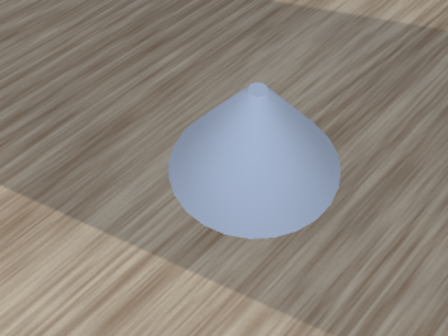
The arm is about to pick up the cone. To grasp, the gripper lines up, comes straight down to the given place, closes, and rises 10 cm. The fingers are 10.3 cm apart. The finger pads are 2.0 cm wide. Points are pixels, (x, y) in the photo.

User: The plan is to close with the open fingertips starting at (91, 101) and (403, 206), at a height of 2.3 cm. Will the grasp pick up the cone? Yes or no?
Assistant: No
